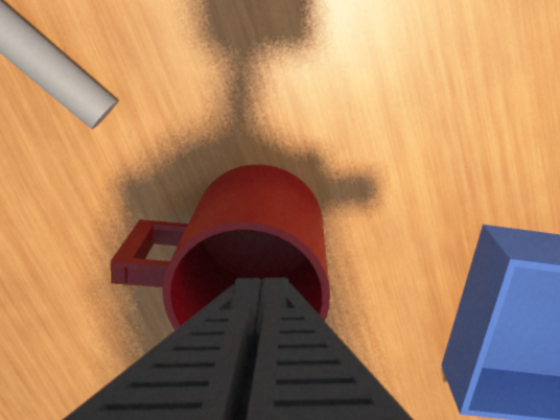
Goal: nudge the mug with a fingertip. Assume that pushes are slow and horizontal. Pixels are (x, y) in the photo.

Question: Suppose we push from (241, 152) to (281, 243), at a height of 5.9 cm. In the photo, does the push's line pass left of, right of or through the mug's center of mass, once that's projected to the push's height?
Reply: Right of it

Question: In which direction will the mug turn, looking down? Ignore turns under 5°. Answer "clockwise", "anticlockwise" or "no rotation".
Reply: clockwise
